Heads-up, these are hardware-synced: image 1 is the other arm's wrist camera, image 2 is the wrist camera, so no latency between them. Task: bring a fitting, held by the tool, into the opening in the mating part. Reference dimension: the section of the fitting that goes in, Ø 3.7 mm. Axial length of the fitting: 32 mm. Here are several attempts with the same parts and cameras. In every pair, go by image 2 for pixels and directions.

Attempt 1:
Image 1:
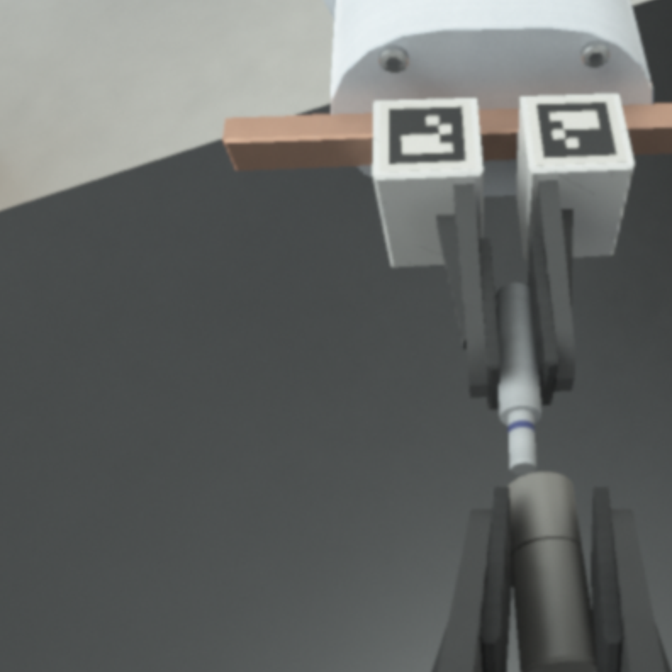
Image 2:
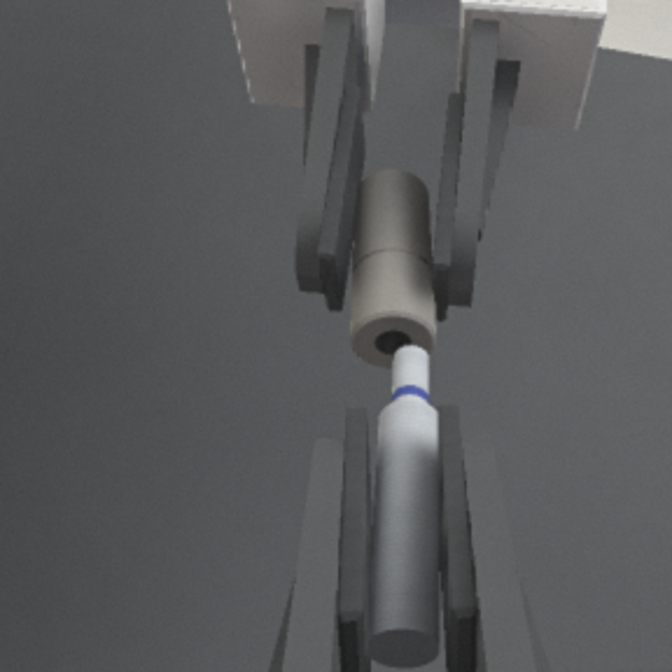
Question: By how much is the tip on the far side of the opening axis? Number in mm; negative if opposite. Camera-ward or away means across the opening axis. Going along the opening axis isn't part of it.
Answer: -0.8
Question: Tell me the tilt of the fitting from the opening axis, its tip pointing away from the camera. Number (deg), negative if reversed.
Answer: 3
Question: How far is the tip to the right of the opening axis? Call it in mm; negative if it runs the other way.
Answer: 1.9
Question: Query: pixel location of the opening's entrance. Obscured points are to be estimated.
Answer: (393, 343)

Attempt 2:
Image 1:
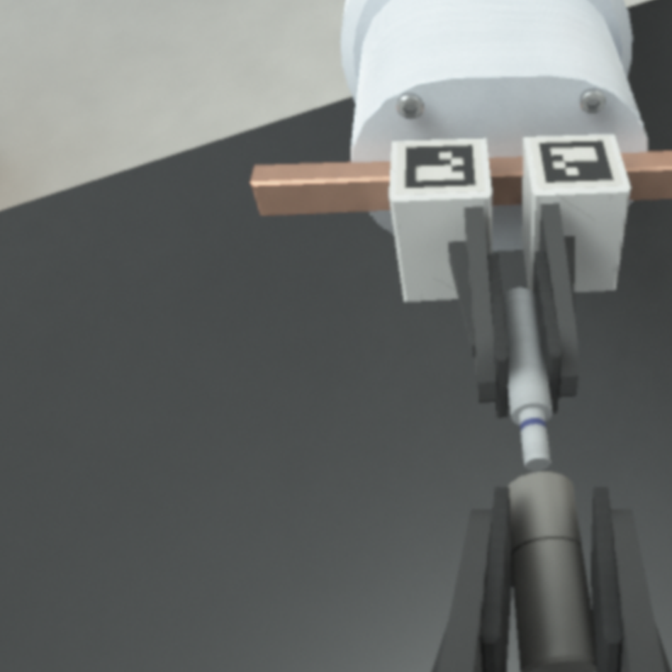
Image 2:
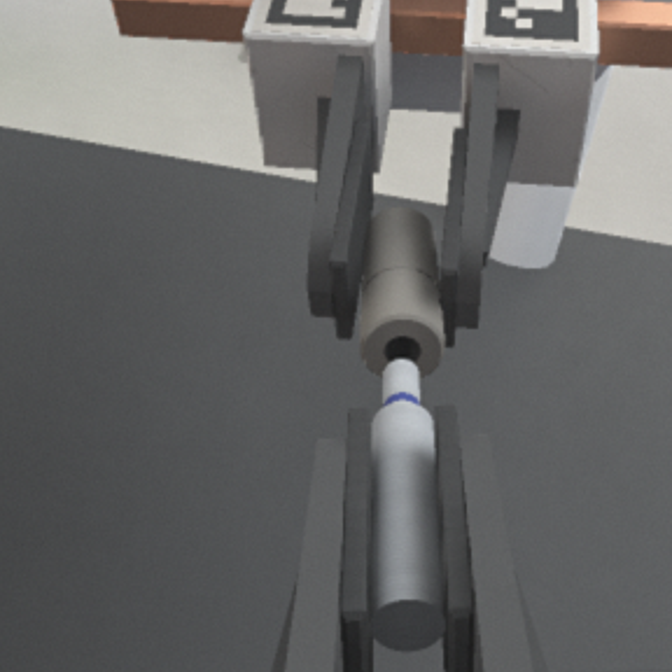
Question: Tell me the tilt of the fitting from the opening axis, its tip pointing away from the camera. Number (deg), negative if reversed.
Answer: 0
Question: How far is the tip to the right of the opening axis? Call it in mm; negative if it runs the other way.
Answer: -0.2
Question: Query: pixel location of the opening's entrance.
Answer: (402, 351)
